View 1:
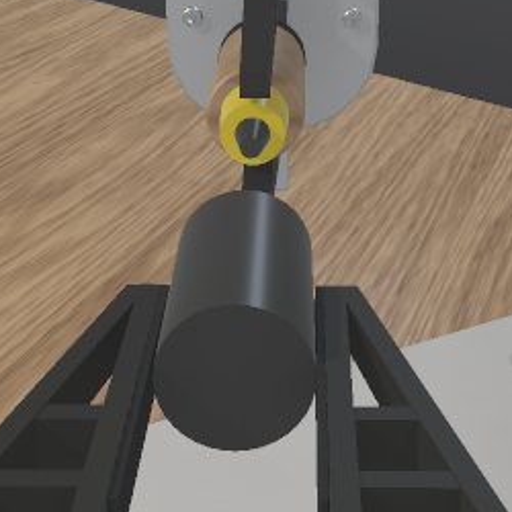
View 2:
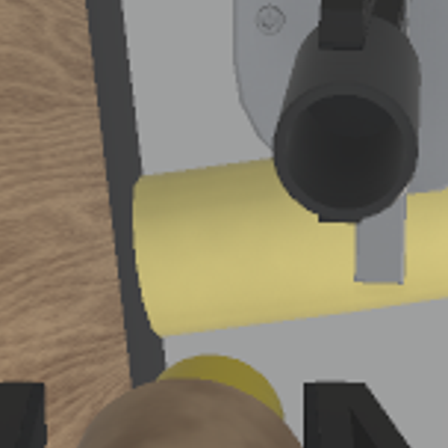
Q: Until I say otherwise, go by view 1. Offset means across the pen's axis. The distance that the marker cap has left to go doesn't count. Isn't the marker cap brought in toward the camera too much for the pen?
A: Yes
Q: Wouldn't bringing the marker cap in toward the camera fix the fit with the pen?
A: No
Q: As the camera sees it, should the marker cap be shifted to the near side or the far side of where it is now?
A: the far side
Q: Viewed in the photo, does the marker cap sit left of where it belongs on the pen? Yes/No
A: No
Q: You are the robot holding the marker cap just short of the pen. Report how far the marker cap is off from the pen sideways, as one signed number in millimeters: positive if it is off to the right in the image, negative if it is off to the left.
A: +0.9 mm
